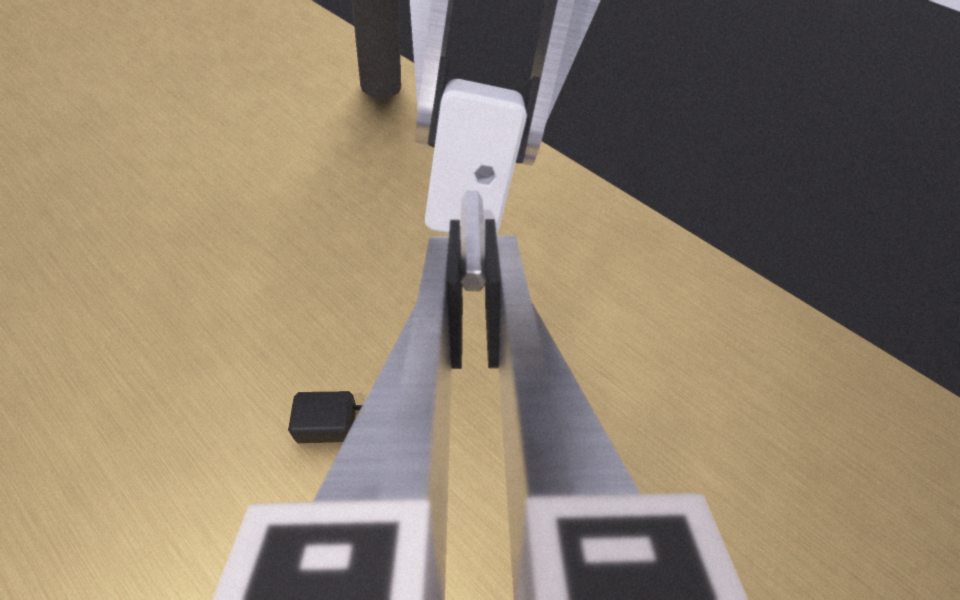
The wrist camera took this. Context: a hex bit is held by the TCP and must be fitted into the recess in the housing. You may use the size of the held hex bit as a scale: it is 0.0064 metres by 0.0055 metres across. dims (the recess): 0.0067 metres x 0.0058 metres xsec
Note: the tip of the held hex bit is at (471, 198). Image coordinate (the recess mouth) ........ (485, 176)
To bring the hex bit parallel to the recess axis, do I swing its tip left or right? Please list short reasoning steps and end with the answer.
Tip at (471, 198)
30 mm back along its center line: (472, 251)
If it were straight, that would be at (468, 250)
The difference has a component of 4.7 px right
At about 4.1 px/mm, that's 4.7 / 4.1 = 1.1 mm
Its rear end leans asin(1.1 / 30) = 2° that way, so its tip points left
So: right
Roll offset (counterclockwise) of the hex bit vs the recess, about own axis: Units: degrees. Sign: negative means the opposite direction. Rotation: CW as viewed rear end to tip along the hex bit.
9
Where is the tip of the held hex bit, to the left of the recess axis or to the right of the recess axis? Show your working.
Tip at (471, 198), recess at (485, 176)
Gap along the axis ≈ 9.6 mm
Pushed straight in, it lands at (472, 185)
Its miss has a component of 11.9 px left
Scale that way ≈ 3.24 px/mm
Offset = 11.9 / 3.24 = 3.7 mm
So: left
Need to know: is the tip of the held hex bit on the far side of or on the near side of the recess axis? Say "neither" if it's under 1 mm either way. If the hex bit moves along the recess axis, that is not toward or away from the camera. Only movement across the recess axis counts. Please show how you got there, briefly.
Tip at (471, 198), recess at (485, 176)
Gap along the axis ≈ 9.6 mm
Pushed straight in, it lands at (472, 185)
Its miss has a component of 10.1 px to the far side
Scale that way ≈ 3.09 px/mm
Offset = 10.1 / 3.09 = 3.3 mm
So: far side
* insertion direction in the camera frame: [0.02, -0.59, 0.81]
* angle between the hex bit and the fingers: 0°
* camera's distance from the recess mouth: 15.1 cm
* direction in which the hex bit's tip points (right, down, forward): [-0.02, -0.60, 0.80]
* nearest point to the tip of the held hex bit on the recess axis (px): (484, 188)
